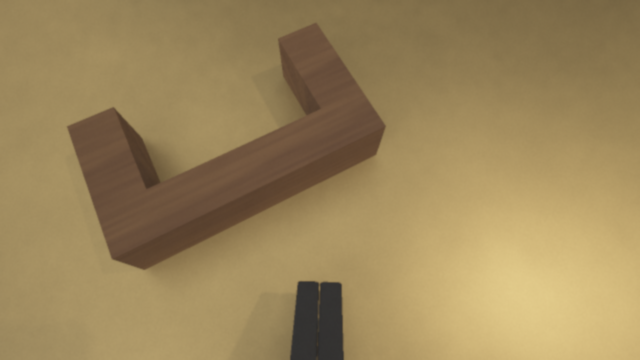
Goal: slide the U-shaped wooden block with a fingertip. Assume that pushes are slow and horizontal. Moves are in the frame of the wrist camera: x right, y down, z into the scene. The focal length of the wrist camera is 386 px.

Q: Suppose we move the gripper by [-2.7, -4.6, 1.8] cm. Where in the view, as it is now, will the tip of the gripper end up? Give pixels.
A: [246, 163]

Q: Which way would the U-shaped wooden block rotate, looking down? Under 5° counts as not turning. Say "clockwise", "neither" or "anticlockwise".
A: neither

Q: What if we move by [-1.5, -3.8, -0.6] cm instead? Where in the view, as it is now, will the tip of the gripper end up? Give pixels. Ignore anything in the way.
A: [268, 188]

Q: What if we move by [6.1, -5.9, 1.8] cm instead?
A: [485, 127]

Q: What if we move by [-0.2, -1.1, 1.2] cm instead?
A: [312, 262]
